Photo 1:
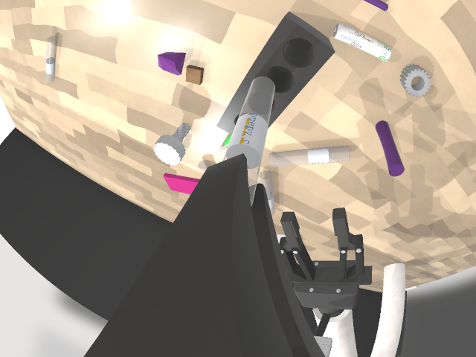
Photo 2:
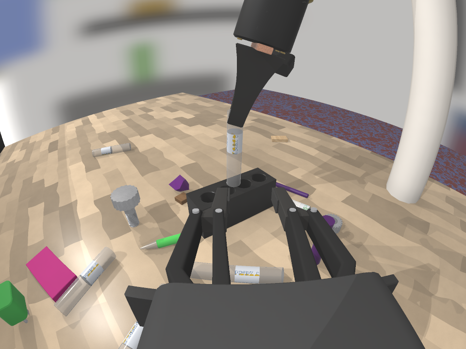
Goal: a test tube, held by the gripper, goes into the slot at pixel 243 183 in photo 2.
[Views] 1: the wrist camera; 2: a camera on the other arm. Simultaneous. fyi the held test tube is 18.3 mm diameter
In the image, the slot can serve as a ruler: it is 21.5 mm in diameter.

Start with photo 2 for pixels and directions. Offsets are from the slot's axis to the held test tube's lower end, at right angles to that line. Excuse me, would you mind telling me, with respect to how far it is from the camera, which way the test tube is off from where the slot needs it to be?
Too near the camera

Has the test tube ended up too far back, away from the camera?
No

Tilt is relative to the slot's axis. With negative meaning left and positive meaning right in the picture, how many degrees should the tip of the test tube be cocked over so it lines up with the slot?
2°

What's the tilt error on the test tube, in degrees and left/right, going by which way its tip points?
2° left

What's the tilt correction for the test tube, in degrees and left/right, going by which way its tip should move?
2° right

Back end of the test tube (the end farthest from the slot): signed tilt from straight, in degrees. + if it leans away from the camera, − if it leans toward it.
-4°

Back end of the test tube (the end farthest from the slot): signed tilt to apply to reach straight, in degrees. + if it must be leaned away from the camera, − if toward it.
4°

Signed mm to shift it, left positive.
-13.3 mm

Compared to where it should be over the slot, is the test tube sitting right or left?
left
